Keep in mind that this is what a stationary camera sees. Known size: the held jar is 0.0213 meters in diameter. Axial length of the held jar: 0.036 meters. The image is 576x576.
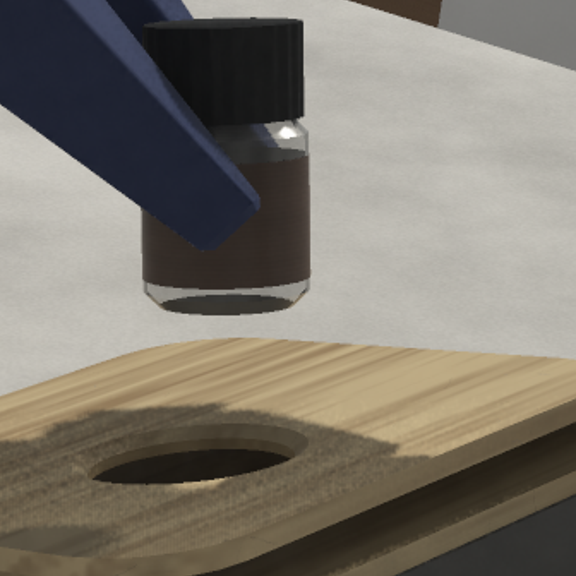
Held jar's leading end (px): (226, 304)
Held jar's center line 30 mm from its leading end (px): (223, 70)

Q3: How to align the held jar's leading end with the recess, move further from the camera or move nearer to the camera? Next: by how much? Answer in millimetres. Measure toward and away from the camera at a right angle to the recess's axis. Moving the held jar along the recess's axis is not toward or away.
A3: Further, 19.2 mm

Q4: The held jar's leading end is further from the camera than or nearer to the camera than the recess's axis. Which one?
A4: Nearer
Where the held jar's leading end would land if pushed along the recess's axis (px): (245, 482)
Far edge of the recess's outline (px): (187, 429)
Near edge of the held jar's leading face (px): (228, 315)
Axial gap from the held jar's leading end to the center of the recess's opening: 23.7 mm

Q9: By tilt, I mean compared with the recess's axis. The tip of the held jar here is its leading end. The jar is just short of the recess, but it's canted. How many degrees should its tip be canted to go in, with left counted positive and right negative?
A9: -5°

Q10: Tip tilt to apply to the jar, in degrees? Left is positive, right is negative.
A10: -5°
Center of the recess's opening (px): (189, 453)
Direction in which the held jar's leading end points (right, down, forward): [0.04, 0.99, 0.17]

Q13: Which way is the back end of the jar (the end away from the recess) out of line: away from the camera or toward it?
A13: Away from the camera
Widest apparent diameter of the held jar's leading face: 135 px
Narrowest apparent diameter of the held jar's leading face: 21 px

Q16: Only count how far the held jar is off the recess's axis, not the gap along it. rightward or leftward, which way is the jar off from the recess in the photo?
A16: rightward
